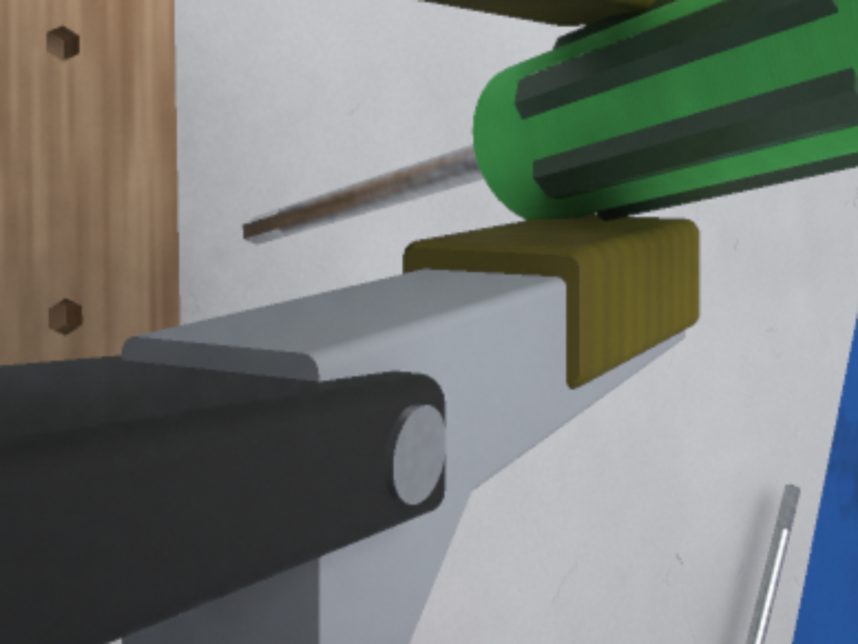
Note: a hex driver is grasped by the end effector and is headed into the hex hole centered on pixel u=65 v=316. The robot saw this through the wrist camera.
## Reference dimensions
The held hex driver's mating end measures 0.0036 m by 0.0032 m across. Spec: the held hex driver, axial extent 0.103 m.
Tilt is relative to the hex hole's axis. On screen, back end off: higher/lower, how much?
Higher, 6°
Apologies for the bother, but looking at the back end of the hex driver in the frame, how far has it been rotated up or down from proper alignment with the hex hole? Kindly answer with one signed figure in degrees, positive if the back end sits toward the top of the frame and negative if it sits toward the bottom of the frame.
+6°
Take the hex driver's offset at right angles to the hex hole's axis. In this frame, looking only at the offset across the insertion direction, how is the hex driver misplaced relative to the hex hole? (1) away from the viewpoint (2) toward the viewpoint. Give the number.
1
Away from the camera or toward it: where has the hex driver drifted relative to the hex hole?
Away from it
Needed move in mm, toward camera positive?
19.4 mm
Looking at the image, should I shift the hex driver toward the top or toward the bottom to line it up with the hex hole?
Shift it toward the bottom of the image.
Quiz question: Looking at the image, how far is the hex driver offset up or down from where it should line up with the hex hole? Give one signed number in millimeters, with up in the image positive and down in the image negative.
+10.5 mm
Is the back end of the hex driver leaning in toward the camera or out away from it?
toward
